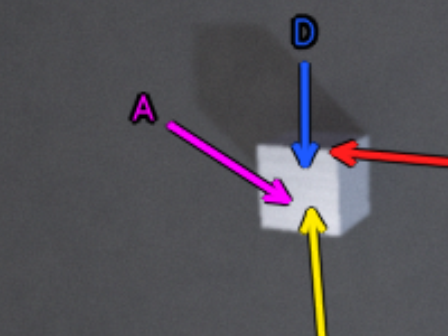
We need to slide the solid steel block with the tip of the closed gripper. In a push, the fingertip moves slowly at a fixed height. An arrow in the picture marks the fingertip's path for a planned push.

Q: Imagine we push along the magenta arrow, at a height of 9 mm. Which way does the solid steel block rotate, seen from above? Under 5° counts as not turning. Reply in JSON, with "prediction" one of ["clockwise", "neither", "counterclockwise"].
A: {"prediction": "counterclockwise"}

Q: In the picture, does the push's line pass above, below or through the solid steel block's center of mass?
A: Below it

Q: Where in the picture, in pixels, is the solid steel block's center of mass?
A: (314, 180)

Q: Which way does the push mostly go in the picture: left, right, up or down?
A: right
